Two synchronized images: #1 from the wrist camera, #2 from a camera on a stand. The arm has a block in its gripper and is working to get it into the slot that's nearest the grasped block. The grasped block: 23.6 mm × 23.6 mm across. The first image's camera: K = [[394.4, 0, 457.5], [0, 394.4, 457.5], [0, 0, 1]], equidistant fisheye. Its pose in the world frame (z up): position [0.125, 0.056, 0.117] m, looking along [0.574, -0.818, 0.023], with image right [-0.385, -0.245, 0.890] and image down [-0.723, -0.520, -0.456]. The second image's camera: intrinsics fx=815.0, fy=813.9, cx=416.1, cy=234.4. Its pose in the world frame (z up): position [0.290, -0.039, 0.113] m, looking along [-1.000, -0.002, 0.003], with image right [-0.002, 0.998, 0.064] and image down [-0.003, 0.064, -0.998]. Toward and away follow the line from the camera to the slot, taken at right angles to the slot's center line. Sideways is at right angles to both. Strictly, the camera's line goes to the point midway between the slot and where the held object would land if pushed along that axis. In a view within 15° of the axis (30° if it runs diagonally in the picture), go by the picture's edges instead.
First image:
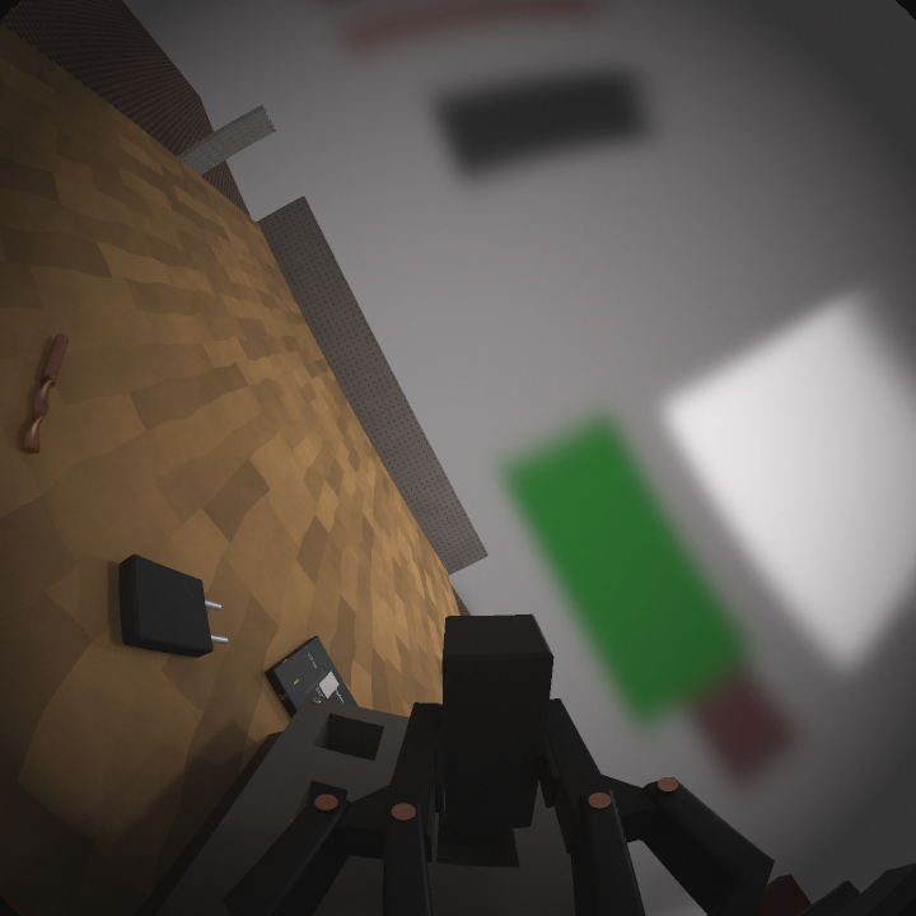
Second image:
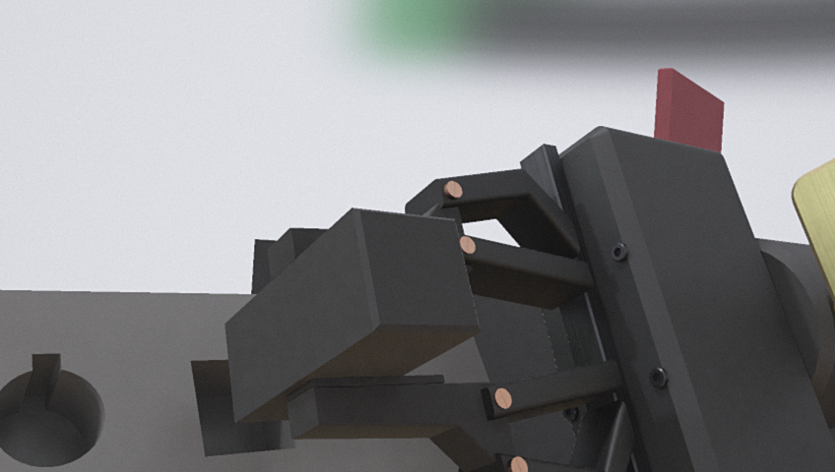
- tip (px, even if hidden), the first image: [486, 803]
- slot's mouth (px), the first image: [477, 838]
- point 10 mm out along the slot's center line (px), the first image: [483, 821]
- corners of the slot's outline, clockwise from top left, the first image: [439, 808], [511, 814], [519, 867], [436, 862]
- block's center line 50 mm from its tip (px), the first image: [492, 678]
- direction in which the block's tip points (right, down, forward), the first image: [0.00, 1.00, 0.00]
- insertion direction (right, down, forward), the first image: [-0.18, 0.98, -0.04]
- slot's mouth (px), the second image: [247, 404]
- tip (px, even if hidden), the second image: [274, 372]
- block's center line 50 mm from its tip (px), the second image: [383, 295]
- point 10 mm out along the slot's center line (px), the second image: [260, 386]
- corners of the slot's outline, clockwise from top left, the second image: [190, 360], [284, 357], [303, 447], [205, 456]
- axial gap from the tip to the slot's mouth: 19.4 mm
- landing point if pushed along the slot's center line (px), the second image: [247, 408]
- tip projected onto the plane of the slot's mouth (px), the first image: [473, 837]
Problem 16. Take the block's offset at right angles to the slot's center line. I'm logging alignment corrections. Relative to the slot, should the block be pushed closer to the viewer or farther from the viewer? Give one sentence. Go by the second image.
It should be pushed farther from the viewer.
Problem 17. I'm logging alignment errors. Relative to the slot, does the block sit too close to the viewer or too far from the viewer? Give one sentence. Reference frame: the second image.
It sits too close to the viewer.
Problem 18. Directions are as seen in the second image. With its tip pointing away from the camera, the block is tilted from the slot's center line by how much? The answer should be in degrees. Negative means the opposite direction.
6
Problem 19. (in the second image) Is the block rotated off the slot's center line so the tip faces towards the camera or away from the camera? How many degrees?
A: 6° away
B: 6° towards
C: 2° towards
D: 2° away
A
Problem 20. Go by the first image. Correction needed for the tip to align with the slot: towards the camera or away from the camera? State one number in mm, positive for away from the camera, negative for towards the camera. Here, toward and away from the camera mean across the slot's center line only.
0.3
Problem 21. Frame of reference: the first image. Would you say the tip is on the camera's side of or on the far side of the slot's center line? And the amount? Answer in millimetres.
camera's side, 0.3 mm
